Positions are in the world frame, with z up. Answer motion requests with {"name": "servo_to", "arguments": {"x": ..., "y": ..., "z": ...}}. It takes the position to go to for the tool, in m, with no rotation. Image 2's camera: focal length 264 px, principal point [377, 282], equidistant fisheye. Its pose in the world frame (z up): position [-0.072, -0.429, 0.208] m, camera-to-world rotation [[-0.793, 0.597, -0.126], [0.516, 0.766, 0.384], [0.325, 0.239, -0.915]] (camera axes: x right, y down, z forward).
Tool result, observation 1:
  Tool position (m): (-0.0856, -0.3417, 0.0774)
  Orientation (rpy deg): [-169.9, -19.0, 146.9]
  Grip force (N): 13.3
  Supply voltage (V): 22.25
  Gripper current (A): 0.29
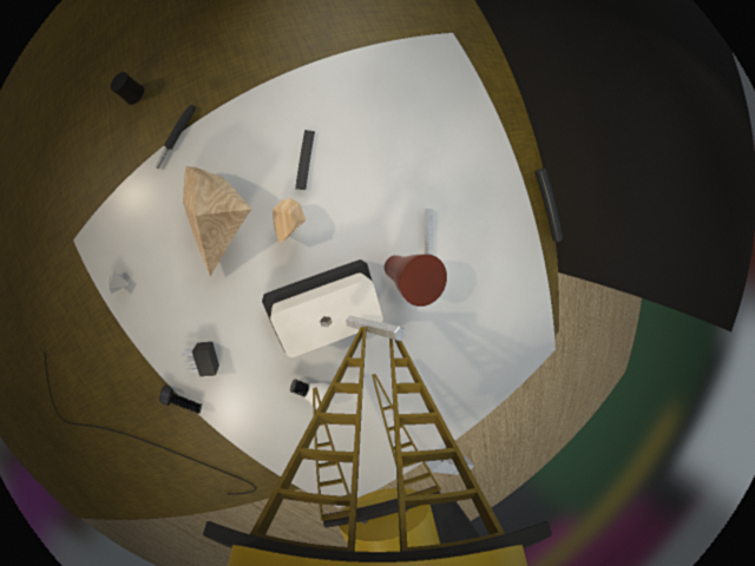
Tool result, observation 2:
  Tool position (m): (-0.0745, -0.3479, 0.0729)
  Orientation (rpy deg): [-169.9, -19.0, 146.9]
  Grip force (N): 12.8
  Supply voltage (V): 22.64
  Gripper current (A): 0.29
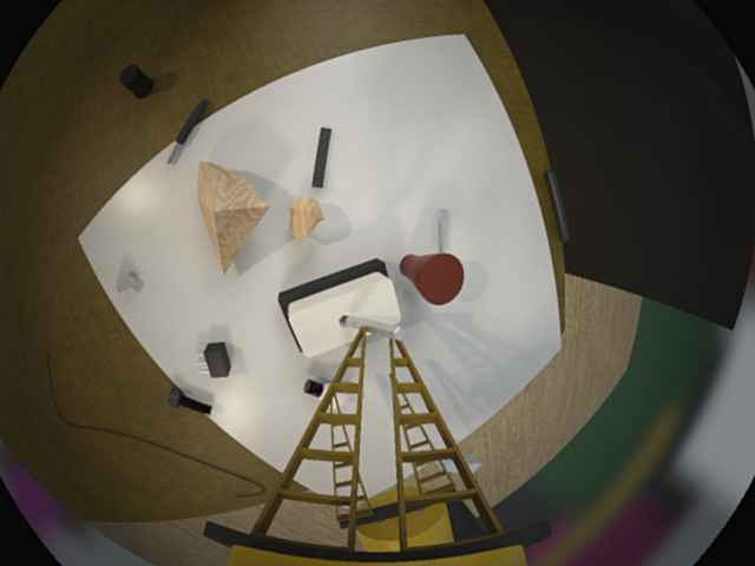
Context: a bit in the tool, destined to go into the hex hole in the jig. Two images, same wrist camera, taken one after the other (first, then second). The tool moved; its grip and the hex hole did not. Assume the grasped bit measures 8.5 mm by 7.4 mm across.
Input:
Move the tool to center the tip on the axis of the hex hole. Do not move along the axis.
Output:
{"name": "servo_to", "arguments": {"x": -0.0715, "y": -0.3475, "z": 0.0729}}
